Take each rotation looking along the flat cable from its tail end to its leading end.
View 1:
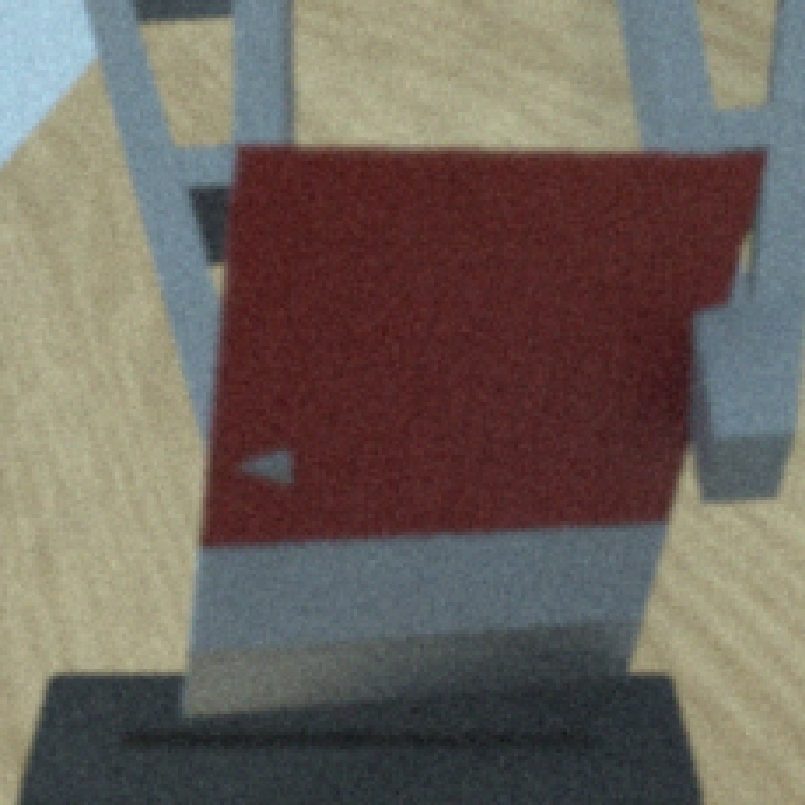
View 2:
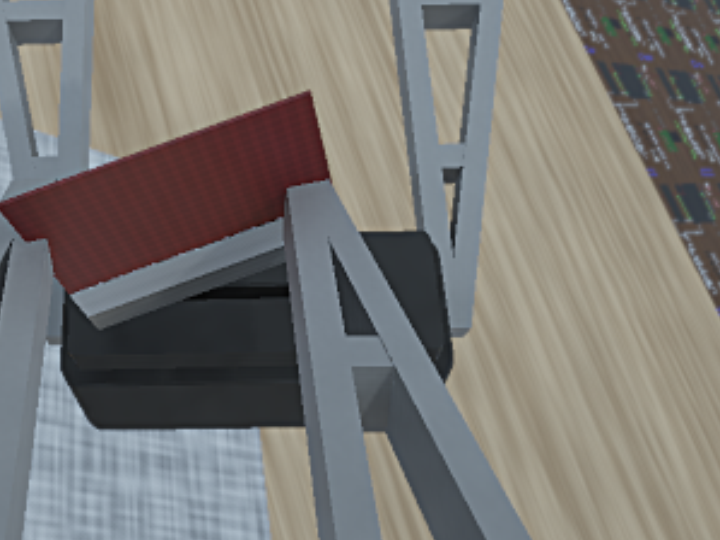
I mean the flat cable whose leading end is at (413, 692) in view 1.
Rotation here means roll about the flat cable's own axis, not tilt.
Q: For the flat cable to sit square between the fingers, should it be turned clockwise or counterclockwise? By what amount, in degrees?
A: clockwise, 16.1°
